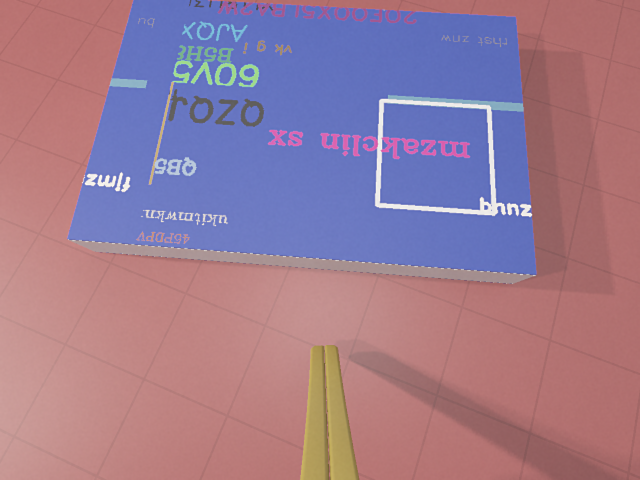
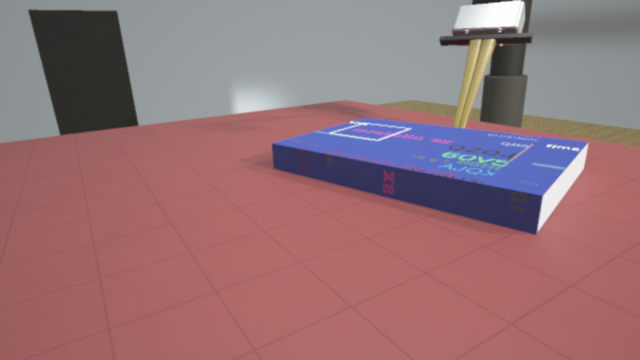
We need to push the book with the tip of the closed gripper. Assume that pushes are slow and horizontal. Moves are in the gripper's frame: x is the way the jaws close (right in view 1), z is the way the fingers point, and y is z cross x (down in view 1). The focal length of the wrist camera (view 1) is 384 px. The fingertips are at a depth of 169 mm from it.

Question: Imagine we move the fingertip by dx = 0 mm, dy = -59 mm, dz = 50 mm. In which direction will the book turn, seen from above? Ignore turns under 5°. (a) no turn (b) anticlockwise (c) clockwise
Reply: a

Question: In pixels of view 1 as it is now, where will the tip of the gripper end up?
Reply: (318, 186)

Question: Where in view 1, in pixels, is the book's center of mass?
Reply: (311, 131)
